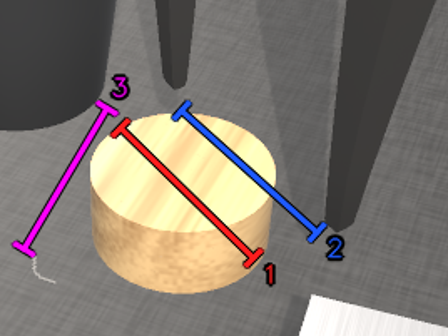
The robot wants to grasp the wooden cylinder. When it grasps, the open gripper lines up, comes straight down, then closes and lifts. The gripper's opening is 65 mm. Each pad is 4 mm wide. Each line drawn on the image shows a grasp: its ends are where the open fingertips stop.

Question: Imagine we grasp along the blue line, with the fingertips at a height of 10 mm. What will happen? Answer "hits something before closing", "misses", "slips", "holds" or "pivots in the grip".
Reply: slips
